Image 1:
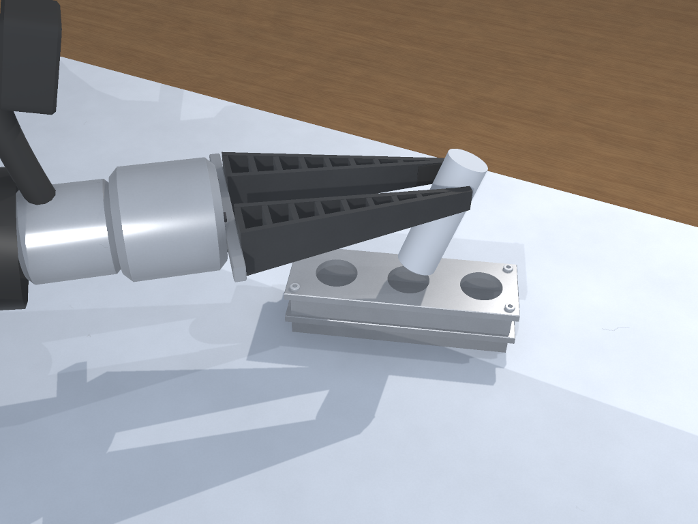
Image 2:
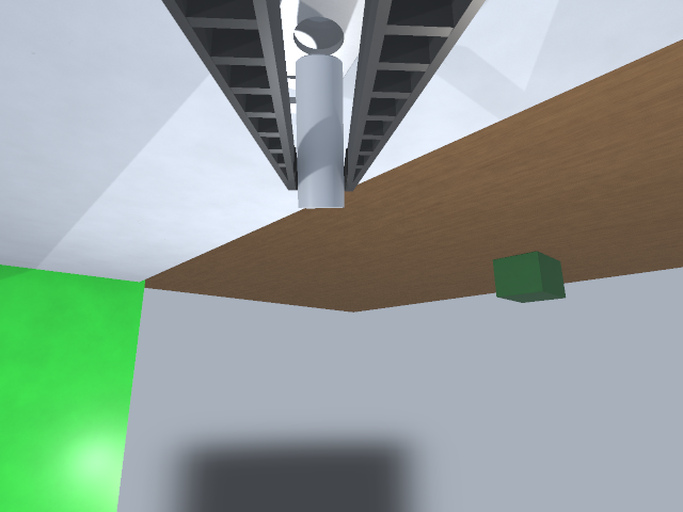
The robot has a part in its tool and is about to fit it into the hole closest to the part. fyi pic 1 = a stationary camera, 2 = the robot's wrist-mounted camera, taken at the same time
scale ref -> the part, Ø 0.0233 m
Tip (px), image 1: (415, 264)
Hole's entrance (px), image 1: (408, 279)
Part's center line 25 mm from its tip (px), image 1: (433, 229)
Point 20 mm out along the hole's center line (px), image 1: (410, 252)
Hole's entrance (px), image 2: (318, 37)
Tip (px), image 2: (318, 62)
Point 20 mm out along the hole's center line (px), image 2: (318, 72)
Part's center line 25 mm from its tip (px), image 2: (319, 114)
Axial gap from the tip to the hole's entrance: 10.8 mm
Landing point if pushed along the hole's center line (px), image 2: (319, 43)
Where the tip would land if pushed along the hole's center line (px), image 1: (414, 278)
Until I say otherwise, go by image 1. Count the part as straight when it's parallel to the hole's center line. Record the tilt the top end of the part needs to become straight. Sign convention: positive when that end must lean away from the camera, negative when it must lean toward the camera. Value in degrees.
-9°
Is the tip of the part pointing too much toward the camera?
Yes
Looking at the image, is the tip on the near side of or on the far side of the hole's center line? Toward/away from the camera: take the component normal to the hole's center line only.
Far side
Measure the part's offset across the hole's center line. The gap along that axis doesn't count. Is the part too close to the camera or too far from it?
Too far
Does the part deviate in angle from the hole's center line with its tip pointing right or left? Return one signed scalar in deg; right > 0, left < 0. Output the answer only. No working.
-19
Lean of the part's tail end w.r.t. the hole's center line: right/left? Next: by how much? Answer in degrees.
Right, 19 degrees
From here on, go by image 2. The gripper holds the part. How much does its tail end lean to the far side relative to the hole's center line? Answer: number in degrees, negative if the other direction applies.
21
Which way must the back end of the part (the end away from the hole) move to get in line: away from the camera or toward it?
Toward it
